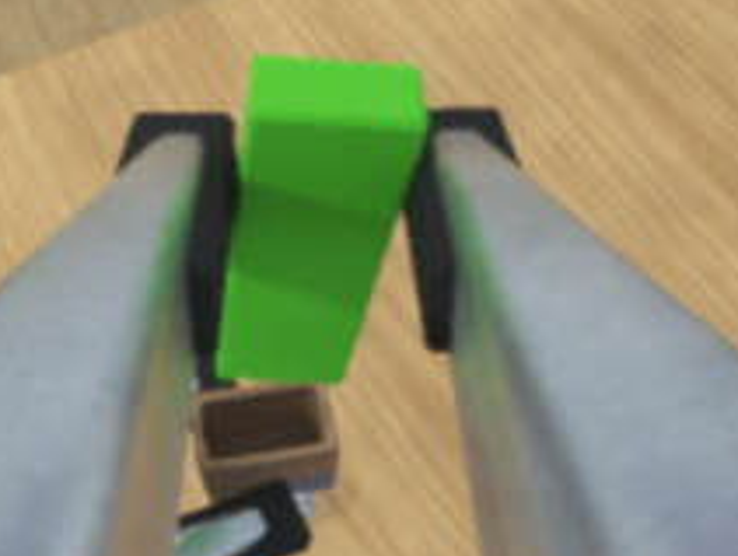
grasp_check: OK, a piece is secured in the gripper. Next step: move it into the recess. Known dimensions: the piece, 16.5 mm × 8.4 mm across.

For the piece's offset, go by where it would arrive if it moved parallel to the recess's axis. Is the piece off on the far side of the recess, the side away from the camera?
Yes

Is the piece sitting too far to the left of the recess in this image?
No

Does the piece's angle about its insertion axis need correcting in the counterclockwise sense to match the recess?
Yes.

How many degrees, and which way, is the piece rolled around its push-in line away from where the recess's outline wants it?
10° clockwise.

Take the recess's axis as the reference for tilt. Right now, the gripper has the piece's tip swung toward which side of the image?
Left

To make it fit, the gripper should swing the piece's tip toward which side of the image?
Right

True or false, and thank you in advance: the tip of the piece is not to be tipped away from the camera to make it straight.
False

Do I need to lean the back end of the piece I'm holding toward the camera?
Yes.
